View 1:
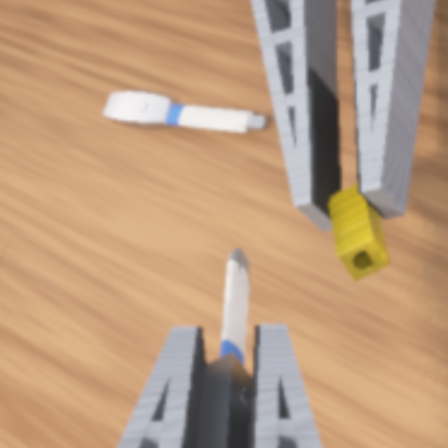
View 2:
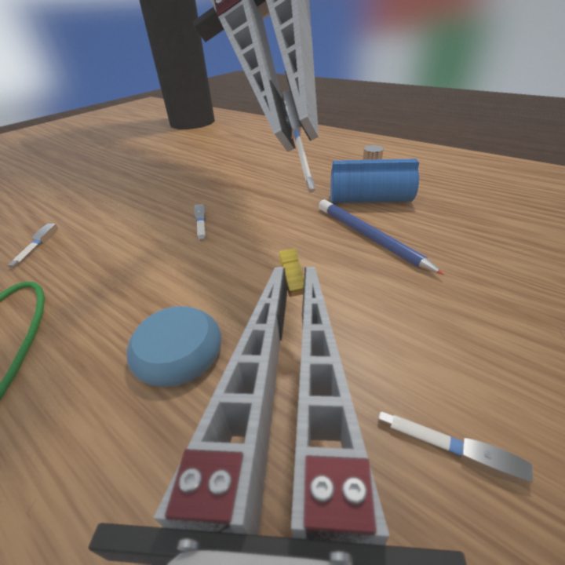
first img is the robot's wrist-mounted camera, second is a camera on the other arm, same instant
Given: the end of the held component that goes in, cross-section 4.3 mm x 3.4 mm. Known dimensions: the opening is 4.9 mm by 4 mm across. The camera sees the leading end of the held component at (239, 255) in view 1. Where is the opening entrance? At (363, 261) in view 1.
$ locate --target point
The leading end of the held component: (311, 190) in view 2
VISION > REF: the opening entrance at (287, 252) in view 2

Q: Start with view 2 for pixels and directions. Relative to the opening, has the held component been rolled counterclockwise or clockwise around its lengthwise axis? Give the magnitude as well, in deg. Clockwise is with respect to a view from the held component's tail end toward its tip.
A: Unclear from this view: somewhere between 24 degrees clockwise and 11 degrees counterclockwise. A closer look or another angle would help.
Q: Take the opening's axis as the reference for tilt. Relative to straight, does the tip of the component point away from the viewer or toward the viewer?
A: away
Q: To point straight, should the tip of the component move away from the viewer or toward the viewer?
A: toward
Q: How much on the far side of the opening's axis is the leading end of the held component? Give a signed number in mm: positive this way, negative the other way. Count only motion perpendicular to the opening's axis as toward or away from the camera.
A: -22
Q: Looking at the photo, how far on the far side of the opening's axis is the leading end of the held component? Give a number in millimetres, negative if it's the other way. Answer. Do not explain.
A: -22
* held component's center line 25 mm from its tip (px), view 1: (234, 333)
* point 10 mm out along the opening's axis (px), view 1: (369, 288)
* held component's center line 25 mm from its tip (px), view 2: (300, 149)
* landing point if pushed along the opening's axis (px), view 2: (321, 221)
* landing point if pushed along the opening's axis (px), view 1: (238, 206)
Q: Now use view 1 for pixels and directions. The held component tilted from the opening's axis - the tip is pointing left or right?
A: right
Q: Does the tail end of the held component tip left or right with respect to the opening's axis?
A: left
